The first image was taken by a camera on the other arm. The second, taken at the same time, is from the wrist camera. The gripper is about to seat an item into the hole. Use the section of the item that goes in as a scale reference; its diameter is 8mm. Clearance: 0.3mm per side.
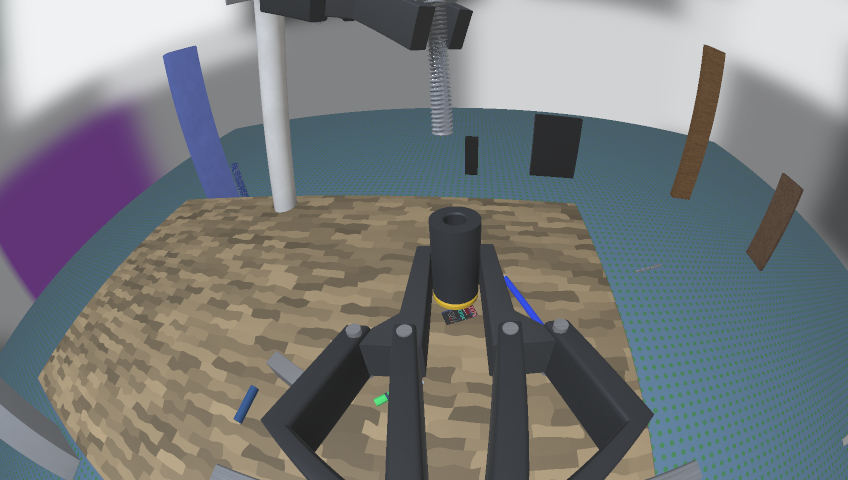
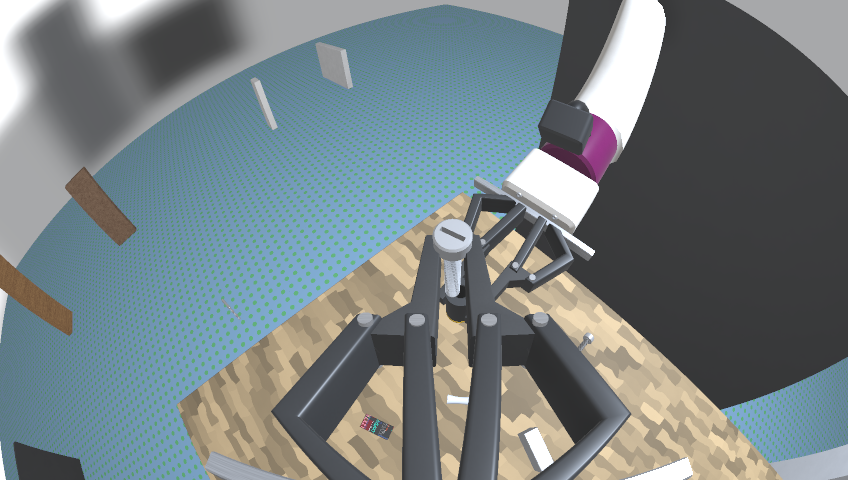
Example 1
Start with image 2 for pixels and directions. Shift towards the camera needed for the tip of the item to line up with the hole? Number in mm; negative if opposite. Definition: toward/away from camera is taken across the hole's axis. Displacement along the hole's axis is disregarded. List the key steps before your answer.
Image 2: tip at (452, 290), hole at (460, 291)
Image 1: tip at (442, 133), hole at (455, 218)
Let g be the gap along the axis, d the offset away from image 2's camera, and s the offset to the right in image 2
s ≈ -4.7 mm
In image 2 it looks 0.1 mm out along the axis: 0.38 g + 0.92 d + 0.03 s = 0.1
In image 1 it looks 31.2 mm out along the axis: 0.87 g - 0.39 d - 0.31 s = 31.2
Solving: g = 28.9 mm, d = -11.7 mm
=> -11.7
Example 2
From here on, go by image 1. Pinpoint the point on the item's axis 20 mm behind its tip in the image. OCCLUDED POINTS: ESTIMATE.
(439, 79)
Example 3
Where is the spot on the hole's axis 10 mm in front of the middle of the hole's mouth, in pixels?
(454, 194)
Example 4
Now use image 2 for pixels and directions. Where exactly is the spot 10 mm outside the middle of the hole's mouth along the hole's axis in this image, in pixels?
(461, 285)
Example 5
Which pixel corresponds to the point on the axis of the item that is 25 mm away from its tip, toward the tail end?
(452, 270)
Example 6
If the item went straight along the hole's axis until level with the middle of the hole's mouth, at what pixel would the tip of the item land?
(452, 308)
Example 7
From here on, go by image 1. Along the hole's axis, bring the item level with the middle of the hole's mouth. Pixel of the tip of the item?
(445, 203)
